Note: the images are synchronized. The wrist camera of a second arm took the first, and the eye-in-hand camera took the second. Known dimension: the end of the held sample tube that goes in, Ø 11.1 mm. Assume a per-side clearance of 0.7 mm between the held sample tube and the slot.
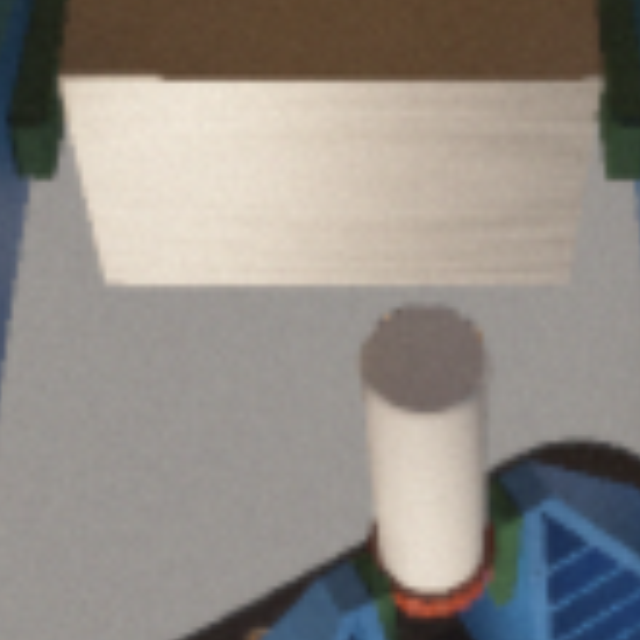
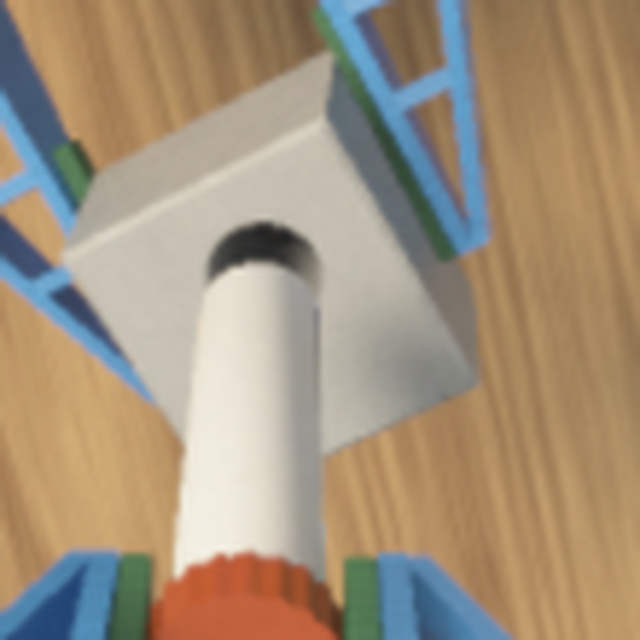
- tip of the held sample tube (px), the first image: (424, 358)
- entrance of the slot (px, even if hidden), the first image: (367, 146)
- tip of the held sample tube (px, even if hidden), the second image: (259, 314)
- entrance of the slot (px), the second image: (264, 276)
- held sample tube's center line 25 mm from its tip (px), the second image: (254, 448)
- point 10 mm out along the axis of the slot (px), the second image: (257, 315)
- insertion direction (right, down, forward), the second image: [0.05, -0.51, 0.86]
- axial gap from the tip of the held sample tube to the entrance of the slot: 25 mm
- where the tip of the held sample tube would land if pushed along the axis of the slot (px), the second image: (278, 216)
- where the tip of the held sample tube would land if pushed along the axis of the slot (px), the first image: (432, 206)

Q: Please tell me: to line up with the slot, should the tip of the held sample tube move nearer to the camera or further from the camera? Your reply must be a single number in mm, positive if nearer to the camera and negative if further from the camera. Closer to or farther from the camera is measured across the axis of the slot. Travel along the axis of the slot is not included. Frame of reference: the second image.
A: -7

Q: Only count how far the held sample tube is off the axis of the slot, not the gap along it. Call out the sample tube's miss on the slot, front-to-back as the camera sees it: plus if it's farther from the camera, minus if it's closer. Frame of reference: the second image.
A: -7 mm

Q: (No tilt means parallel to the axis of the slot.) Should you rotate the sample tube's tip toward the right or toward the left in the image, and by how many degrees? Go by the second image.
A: Toward the right, 3.7°

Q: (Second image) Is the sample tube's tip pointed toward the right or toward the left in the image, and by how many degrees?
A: Toward the left, 3.7°

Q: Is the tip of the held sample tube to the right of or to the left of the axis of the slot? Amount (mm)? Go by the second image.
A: 0 mm

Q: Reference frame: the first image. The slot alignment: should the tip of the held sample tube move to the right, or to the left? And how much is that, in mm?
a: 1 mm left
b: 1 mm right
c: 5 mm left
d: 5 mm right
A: c

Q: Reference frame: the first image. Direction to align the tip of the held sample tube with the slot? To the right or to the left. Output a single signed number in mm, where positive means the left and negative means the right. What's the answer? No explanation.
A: 5

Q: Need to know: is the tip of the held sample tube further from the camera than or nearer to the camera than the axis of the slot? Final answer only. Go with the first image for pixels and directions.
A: nearer

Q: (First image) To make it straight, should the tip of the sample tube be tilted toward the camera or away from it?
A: The tip should be tilted 3.1° away from the camera.

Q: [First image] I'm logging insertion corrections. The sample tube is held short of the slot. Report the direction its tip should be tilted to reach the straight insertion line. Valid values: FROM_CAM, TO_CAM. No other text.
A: FROM_CAM
